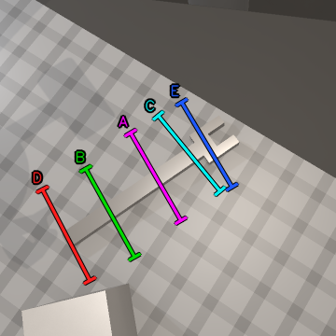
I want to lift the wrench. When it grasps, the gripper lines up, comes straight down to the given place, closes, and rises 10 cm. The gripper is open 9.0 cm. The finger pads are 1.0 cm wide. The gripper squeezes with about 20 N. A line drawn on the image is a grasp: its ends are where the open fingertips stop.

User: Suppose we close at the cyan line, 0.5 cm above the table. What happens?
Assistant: It's held firmly, and lifts cleanly.
